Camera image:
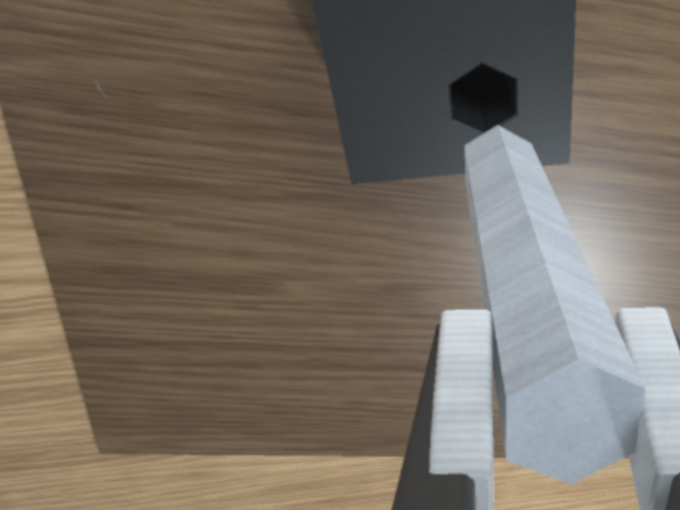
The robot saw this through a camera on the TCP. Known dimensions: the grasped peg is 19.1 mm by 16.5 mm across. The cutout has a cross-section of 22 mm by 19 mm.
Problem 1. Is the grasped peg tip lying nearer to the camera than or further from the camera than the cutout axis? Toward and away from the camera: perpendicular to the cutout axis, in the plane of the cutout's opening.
nearer
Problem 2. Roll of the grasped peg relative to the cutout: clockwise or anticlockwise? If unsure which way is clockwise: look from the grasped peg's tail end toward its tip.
clockwise
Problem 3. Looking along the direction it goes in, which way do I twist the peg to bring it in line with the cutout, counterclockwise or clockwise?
Twist it 3° counterclockwise.
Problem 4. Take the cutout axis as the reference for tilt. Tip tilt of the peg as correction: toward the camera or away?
As correction, the tip should be tilted 14° toward the camera.
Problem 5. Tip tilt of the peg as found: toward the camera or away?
As found, the tip is tilted 14° away from the camera.
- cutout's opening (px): (484, 100)
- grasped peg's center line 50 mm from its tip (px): (522, 245)
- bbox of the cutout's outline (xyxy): [450, 66, 516, 132]
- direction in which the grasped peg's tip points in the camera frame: [-0.11, -0.48, 0.87]
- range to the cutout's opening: 21.1 cm
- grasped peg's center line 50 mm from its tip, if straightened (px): (530, 296)
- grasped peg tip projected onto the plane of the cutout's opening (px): (481, 92)
